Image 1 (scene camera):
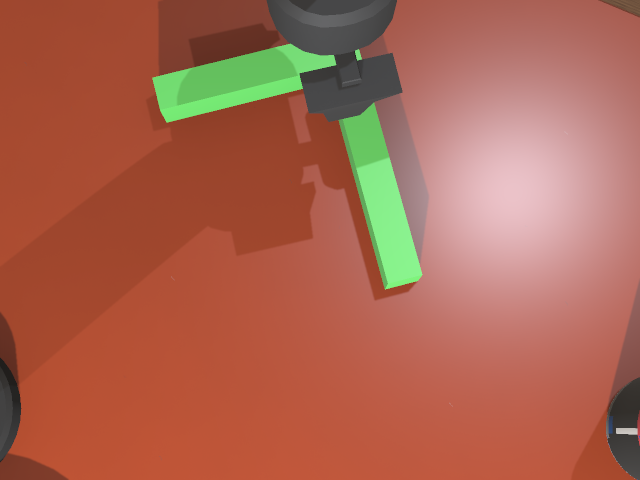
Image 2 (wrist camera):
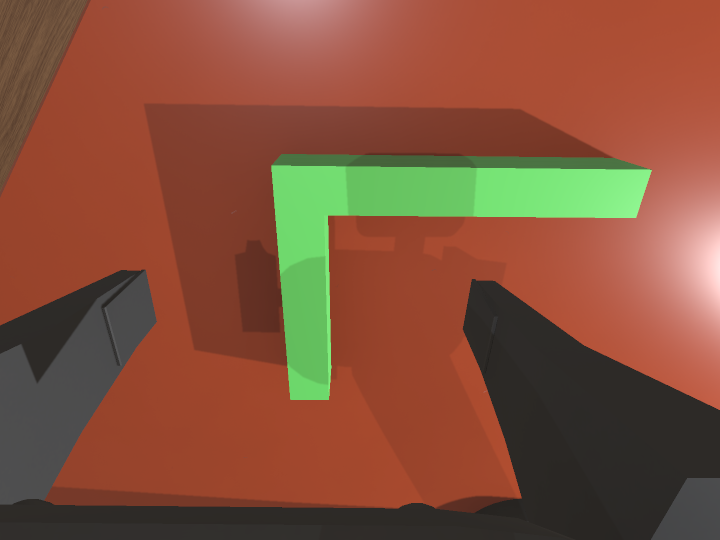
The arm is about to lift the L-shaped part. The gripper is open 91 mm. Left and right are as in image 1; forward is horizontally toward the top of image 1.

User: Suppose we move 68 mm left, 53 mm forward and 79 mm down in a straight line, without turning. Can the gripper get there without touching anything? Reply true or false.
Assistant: false
